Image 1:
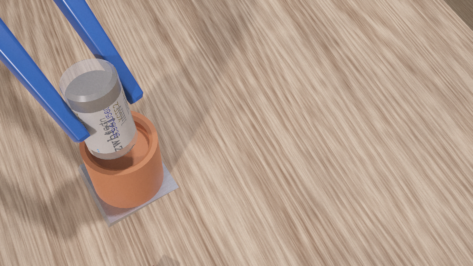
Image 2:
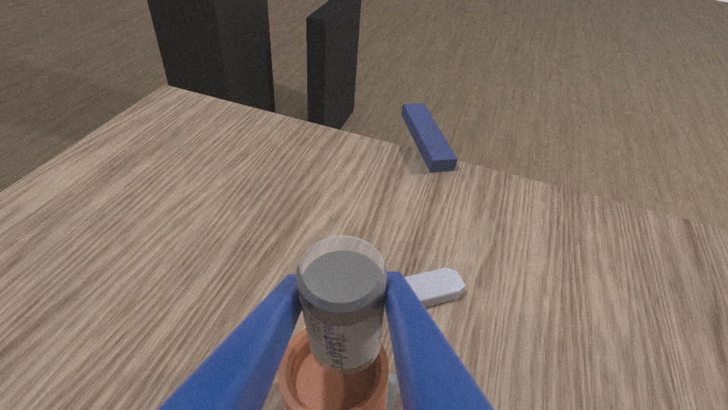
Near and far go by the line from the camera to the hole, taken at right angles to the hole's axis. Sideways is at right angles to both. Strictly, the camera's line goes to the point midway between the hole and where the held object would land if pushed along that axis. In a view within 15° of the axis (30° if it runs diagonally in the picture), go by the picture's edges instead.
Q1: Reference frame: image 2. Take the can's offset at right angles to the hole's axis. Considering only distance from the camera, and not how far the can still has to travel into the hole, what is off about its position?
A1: It is too far from the camera
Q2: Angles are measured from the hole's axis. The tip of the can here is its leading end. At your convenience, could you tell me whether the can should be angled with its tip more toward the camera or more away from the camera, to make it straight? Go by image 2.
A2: Toward
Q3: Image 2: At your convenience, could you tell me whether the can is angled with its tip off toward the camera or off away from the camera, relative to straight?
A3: Away
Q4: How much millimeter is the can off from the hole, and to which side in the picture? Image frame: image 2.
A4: 5.6 mm to the right
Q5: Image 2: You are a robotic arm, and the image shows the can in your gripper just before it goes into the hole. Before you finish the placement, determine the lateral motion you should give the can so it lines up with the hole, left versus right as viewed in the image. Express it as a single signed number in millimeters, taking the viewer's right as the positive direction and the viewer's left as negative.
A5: -5.6 mm
